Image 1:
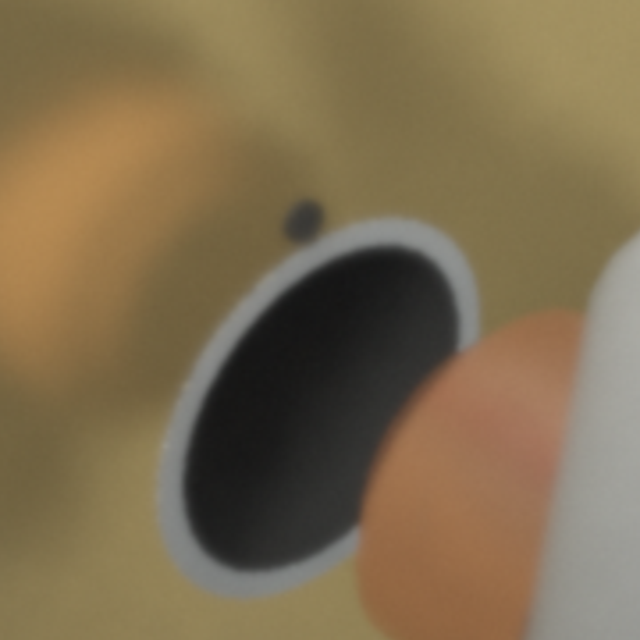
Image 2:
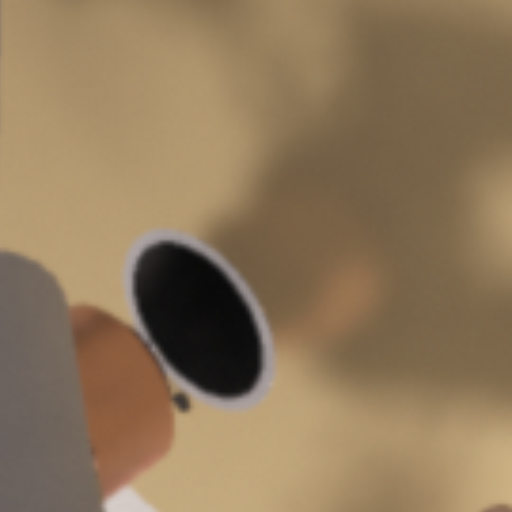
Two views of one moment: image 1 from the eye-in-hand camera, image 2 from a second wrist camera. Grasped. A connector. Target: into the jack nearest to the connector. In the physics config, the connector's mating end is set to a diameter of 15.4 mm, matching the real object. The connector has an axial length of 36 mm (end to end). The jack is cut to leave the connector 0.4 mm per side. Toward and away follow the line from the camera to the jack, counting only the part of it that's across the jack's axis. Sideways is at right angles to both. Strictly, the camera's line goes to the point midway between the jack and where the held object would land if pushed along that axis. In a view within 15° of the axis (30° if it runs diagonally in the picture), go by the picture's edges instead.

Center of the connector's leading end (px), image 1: (460, 451)
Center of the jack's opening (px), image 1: (329, 406)
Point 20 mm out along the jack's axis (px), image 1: (638, 612)
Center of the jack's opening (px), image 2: (194, 319)
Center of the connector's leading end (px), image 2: (127, 372)
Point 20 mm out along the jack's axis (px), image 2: (42, 421)
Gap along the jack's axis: 9 mm
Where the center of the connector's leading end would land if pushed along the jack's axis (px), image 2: (188, 330)
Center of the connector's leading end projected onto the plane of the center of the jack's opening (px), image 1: (333, 369)

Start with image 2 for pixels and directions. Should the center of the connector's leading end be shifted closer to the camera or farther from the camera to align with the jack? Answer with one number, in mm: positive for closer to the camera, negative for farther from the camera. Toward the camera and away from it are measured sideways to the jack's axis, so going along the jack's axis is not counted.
2

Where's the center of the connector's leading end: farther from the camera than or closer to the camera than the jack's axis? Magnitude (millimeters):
Farther, 2 mm

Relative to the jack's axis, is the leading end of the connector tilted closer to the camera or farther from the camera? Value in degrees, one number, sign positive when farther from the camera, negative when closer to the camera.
1.1

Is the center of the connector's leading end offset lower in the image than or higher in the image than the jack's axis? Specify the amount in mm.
Lower, 1 mm

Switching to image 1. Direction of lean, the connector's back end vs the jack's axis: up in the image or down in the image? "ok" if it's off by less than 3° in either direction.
ok

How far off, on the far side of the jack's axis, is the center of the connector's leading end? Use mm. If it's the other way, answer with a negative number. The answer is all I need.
-1

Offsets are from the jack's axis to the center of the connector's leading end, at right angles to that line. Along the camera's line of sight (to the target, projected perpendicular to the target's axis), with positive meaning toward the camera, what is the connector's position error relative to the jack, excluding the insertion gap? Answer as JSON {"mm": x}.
{"mm": 1}
